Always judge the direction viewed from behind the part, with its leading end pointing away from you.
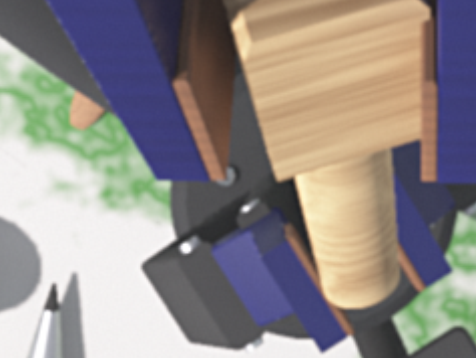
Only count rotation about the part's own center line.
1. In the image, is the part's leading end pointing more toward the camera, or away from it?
Away

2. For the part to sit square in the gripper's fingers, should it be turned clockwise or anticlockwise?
Clockwise

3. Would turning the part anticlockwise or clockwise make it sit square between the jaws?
Clockwise
